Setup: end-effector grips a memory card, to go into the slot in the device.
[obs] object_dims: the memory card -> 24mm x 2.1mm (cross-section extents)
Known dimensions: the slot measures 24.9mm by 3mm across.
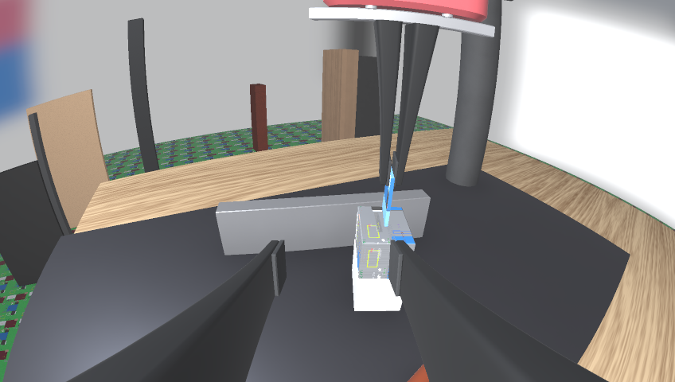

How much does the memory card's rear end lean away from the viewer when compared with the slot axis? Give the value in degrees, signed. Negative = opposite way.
-0.7

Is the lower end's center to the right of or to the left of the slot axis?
right

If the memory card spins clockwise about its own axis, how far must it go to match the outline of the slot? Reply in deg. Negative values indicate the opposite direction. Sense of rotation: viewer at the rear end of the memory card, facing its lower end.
-4.4

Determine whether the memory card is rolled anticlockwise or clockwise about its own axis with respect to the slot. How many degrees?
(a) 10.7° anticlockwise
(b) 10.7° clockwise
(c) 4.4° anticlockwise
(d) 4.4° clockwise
d

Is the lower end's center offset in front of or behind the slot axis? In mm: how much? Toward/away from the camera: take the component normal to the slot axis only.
1.0 mm behind

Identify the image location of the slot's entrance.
x=378, y=221

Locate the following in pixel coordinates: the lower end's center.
x=384, y=216

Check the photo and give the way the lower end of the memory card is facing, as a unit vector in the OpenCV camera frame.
[-0.04, 0.89, 0.46]

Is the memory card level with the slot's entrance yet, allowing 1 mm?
no

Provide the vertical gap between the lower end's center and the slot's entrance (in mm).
3.6

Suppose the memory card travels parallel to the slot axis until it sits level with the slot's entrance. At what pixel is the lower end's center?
x=384, y=220

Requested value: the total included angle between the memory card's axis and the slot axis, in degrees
0.9
